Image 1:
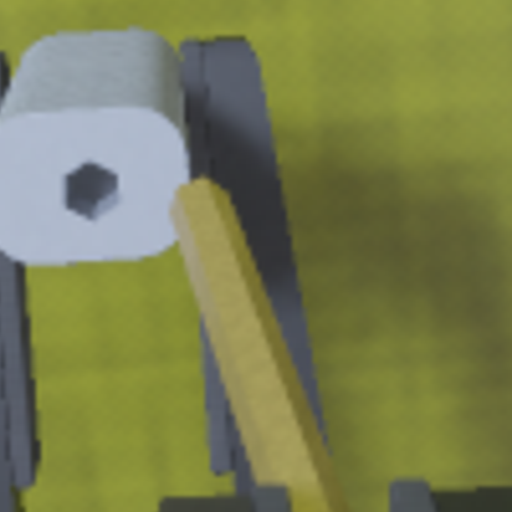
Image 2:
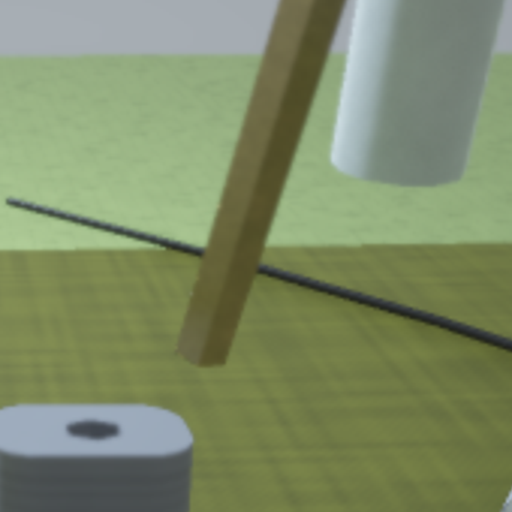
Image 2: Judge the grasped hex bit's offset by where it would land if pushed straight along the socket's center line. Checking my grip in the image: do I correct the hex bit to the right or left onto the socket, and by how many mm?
Left, 8.7 mm

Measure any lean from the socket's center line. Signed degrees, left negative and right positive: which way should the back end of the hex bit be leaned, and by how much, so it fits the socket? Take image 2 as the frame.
-11°

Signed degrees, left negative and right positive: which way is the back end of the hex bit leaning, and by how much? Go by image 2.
+11°

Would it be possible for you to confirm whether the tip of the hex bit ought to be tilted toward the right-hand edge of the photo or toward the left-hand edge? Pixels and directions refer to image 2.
It ought to be tilted toward the right-hand edge.

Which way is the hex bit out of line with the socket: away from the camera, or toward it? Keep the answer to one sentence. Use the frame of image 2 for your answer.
It is out of line away from the camera.

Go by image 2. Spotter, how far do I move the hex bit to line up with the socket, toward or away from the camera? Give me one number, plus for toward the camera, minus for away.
+1.7 mm

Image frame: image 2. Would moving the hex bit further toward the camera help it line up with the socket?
Yes

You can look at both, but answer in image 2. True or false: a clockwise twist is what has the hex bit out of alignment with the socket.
True

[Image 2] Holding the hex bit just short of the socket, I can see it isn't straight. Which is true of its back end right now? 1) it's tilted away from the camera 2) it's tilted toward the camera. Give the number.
2
